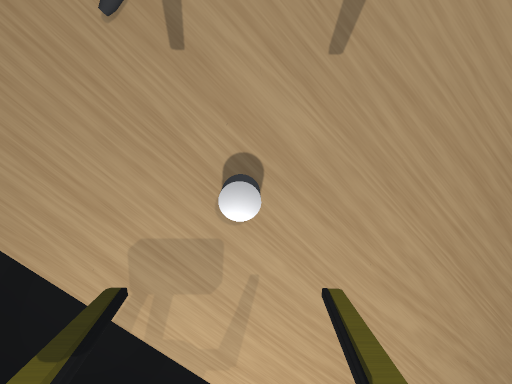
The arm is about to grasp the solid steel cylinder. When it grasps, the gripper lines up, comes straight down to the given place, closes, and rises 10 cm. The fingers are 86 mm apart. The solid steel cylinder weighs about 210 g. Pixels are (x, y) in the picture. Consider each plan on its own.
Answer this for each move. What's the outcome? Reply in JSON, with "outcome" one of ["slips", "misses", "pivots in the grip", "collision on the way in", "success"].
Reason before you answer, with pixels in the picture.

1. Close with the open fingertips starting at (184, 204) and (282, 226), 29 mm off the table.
Way in: clear.
Between the pads: nothing. They close 3 mm short of it.
Answer: {"outcome": "misses"}

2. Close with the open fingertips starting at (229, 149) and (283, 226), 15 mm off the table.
Way in: clear.
The fingers overlap it by 10 mm from their tips.
They meet a corner or a slope.
That's too steep for friction to hold.
Answer: {"outcome": "slips"}
